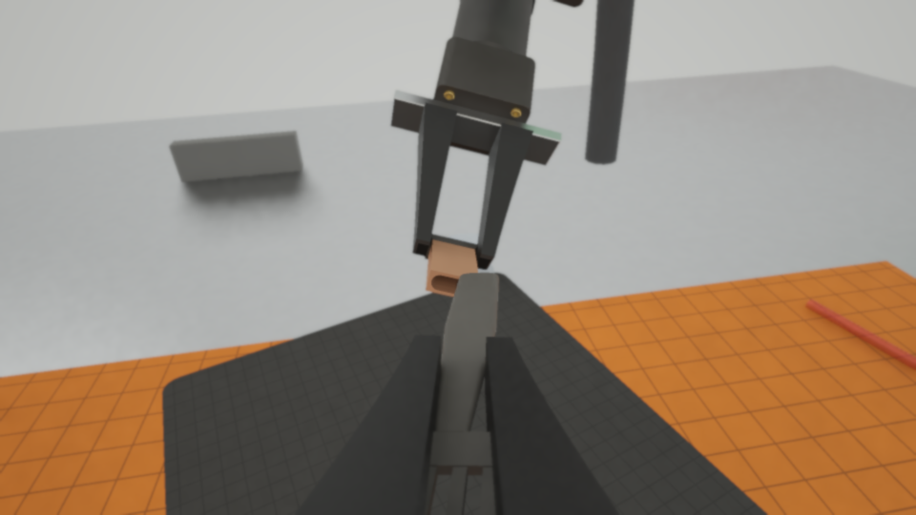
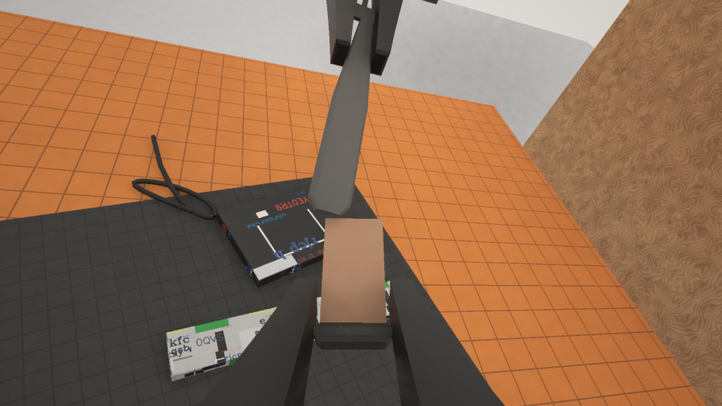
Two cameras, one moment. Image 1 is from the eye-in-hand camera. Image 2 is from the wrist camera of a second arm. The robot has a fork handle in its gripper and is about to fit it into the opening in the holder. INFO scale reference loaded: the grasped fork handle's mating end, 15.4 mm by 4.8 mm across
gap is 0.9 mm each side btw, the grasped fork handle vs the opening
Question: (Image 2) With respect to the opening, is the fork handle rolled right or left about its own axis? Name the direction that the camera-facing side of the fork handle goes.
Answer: right

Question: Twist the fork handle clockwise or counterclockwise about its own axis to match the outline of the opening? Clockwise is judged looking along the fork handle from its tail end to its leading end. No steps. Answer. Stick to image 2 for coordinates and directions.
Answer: clockwise

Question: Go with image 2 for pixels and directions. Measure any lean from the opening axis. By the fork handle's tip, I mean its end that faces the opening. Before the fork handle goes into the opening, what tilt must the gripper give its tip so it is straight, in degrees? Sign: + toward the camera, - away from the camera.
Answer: +4°

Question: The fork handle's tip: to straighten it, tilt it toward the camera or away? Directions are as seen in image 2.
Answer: Toward, by 4°.

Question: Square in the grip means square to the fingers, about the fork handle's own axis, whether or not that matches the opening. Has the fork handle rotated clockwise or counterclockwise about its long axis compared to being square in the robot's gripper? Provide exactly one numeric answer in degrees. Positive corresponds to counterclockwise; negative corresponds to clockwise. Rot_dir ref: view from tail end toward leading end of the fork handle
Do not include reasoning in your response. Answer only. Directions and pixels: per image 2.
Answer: 4

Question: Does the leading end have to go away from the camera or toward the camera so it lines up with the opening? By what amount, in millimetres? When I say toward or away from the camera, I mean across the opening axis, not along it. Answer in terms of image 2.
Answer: away, 6.5 mm

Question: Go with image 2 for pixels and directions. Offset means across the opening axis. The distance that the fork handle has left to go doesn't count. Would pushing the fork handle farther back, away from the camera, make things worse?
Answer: No
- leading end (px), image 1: [479, 276]
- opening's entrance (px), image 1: [452, 285]
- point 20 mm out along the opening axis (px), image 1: [453, 308]
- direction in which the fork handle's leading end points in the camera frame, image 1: [0.09, -0.25, 0.96]
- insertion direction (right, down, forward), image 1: [-0.03, -0.35, 0.94]
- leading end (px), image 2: [327, 213]
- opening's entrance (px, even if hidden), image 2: [353, 225]
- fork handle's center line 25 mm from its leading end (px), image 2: [339, 155]
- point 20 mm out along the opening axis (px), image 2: [354, 180]
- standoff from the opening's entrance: 0.7 mm
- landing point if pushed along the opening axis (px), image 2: [327, 215]
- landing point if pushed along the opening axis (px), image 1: [479, 275]

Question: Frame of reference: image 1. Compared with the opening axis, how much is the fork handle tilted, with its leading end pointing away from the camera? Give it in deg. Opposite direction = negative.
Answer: 6

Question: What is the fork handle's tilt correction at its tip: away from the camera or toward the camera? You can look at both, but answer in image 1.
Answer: The tip needs 6° toward the camera.
